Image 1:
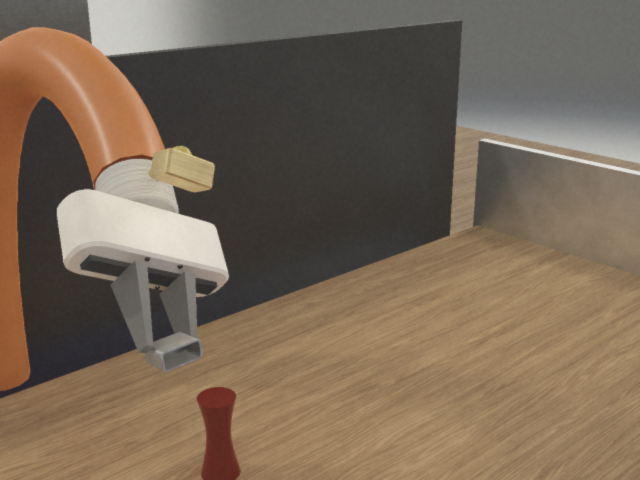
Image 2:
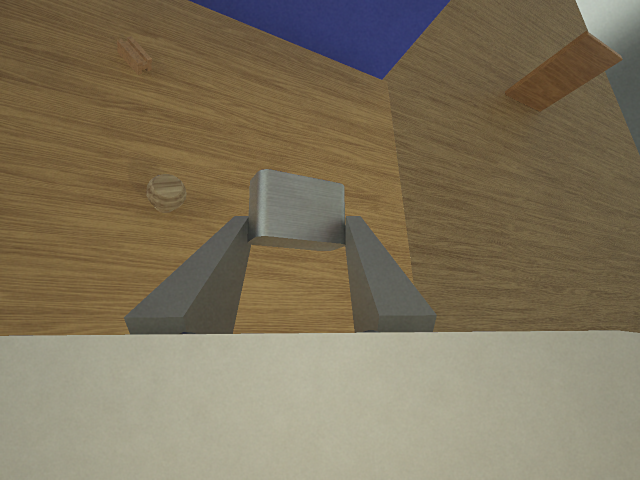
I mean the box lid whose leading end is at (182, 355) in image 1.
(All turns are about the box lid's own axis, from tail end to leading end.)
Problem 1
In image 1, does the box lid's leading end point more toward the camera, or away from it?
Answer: Toward
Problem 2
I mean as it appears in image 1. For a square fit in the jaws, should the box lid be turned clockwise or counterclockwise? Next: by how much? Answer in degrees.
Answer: Clockwise, 26°
